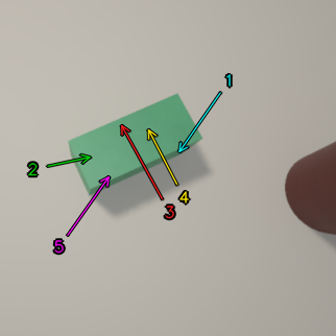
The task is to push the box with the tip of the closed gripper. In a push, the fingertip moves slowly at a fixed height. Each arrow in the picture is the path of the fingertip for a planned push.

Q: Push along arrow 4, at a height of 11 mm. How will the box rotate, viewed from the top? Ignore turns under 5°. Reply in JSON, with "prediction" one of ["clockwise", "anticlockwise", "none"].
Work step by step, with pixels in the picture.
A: The push goes from (177, 184) to (148, 130).
In the picture, it goes mostly up.
The center of mass is at (130, 147).
The push's line passes right of the center of mass.
Pushing up, right of the center of mass, turns it counterclockwise.
Answer: {"prediction": "anticlockwise"}
